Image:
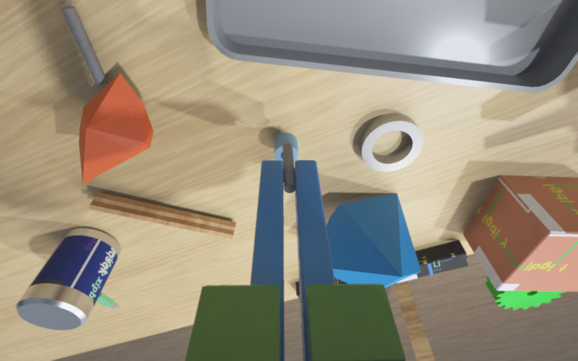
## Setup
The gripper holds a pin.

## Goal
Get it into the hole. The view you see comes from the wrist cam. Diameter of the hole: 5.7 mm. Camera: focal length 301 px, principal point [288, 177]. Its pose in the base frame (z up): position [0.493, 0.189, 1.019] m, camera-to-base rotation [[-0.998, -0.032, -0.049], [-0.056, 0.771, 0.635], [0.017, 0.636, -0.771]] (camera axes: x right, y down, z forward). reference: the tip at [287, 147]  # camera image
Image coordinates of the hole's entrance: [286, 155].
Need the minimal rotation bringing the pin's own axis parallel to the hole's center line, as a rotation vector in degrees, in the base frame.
[-1, 1, 0]
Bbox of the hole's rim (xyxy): [280, 150, 292, 160]
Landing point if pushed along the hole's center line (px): [287, 142]
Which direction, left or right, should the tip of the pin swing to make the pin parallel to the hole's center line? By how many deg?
Right, 1 deg
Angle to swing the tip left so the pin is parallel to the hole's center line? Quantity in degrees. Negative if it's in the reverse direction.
-1
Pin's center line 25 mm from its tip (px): [289, 181]
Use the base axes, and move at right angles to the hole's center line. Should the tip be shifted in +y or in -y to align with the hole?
+y
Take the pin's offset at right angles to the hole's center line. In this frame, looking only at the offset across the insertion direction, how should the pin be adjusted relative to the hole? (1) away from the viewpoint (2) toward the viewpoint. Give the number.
1
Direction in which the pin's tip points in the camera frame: [-0.03, -0.63, 0.78]
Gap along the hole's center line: 4.5 mm
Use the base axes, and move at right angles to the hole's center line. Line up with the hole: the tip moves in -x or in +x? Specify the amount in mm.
+x, 0.2 mm
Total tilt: 1 deg
